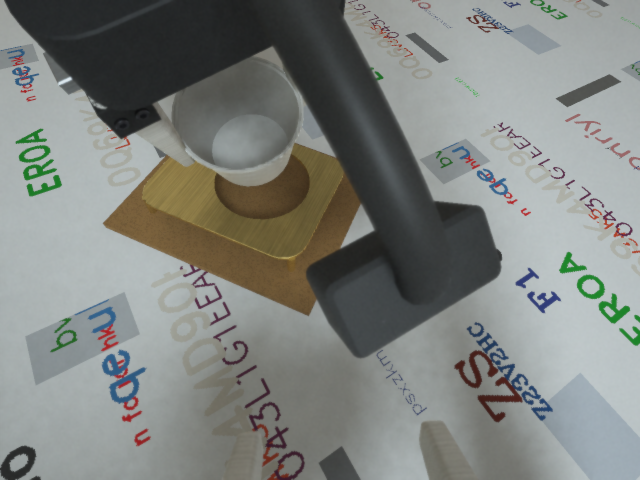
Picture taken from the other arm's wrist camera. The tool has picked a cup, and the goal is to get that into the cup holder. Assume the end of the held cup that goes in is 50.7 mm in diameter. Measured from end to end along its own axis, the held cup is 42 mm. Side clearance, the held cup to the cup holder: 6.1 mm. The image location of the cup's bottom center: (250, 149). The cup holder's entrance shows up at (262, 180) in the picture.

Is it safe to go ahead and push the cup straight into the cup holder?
Not yet. Tilt the cup's rear end 6 deg to the right and 18 deg away from the viewer, pivoting on its bottom. Move the cup 5.4 mm to the right and 11.9 mm toward the viewer. Then slide it straight in.

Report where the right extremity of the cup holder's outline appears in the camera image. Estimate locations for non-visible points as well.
(309, 176)

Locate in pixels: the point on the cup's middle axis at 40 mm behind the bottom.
(238, 113)

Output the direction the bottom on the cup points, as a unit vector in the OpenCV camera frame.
[-0.03, 0.23, 0.97]

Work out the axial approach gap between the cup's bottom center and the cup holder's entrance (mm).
17.2 mm

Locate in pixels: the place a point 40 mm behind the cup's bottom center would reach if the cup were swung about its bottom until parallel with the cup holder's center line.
(244, 94)

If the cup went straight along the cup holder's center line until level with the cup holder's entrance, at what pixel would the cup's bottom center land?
(253, 167)
